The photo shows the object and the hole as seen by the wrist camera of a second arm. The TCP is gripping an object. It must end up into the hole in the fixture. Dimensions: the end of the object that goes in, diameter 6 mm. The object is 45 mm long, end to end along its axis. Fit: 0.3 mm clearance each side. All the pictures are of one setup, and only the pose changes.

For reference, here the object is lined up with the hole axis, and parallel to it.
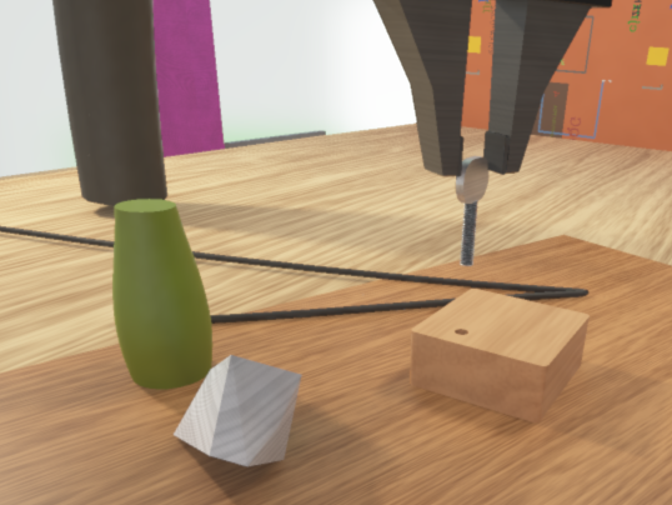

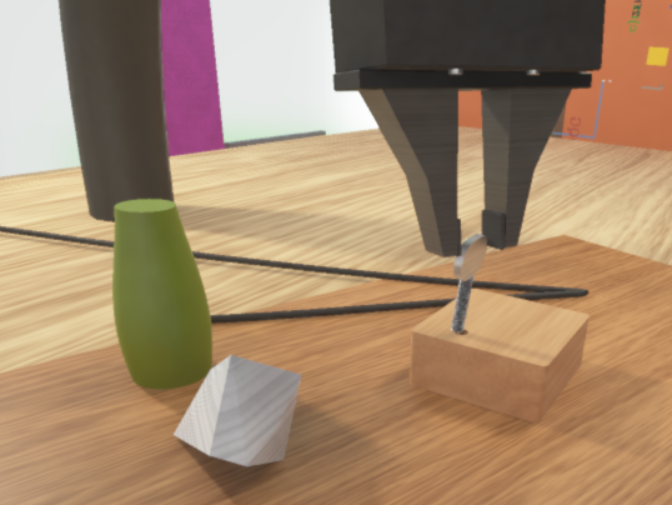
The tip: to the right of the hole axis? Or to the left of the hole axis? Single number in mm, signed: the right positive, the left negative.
-2.1

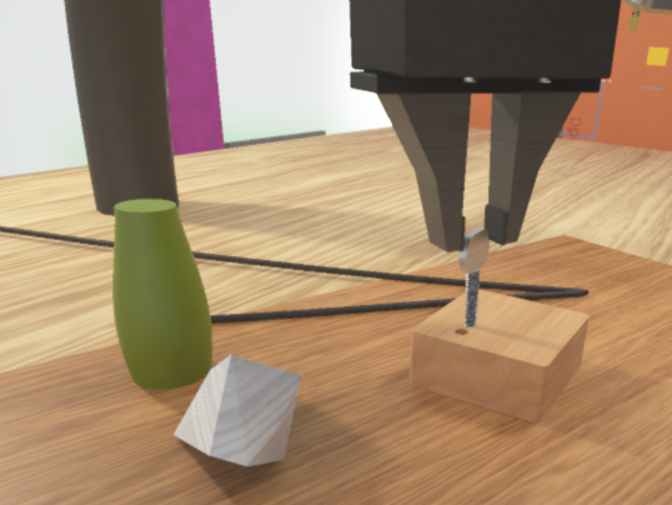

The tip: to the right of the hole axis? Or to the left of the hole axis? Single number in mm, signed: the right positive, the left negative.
3.8

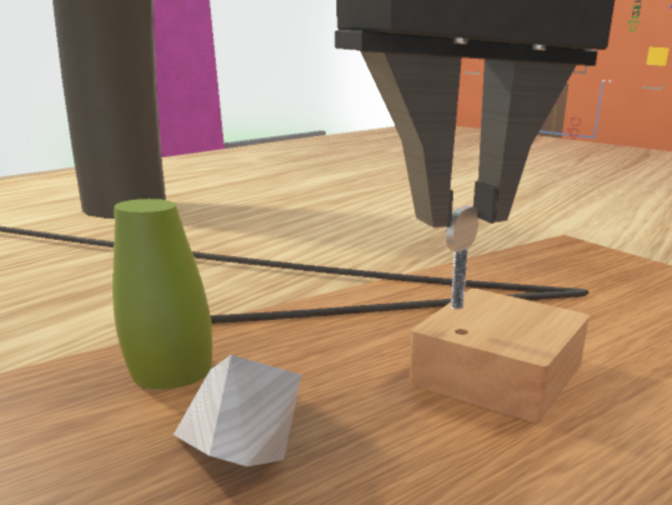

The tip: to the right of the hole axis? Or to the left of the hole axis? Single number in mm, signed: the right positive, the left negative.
-2.8

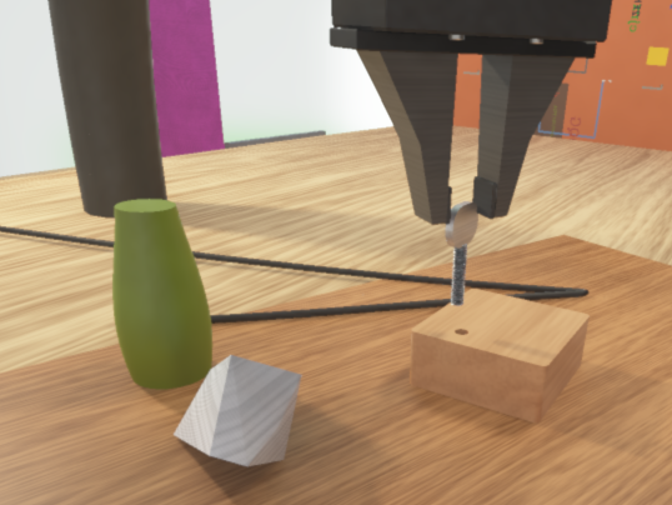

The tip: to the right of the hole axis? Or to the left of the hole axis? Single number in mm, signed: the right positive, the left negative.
-2.9

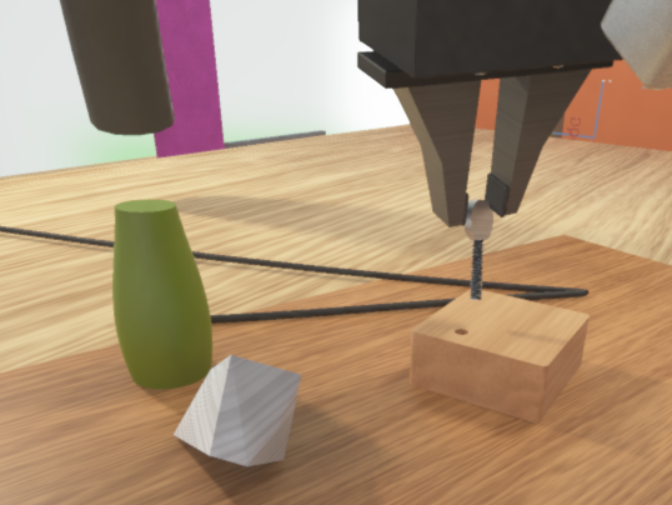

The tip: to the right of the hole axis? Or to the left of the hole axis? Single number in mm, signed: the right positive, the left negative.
5.4

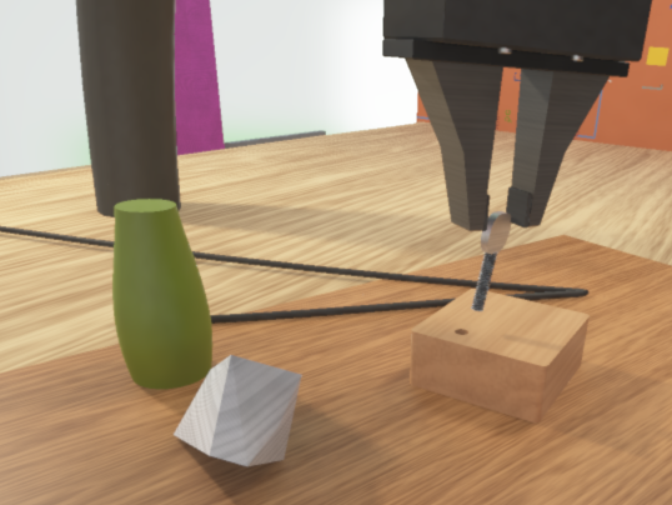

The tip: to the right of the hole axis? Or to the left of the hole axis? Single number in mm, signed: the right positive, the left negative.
6.2

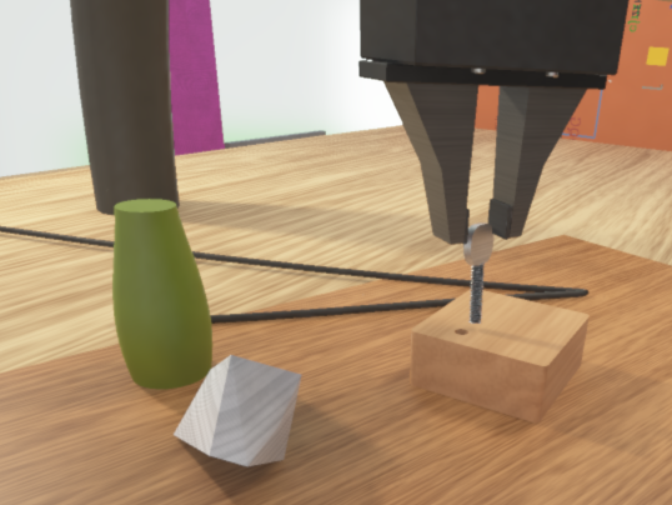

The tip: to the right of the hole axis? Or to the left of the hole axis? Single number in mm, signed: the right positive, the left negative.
5.9
